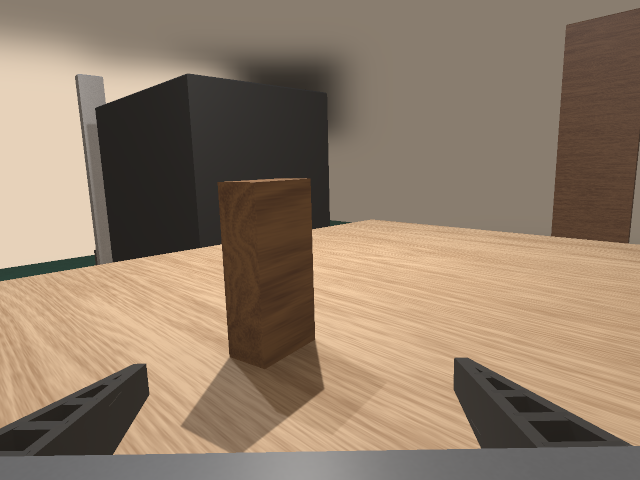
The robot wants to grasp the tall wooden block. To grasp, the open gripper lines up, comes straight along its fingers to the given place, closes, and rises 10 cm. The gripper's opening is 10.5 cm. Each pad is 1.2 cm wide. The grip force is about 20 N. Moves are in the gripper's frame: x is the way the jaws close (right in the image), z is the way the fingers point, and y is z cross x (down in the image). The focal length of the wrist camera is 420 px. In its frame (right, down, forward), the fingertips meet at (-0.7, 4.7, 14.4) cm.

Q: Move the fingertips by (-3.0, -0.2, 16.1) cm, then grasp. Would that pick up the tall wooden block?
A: Yes.

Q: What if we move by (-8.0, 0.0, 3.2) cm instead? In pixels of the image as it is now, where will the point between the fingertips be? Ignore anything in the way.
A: (115, 342)

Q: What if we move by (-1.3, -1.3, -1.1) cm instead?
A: (254, 357)
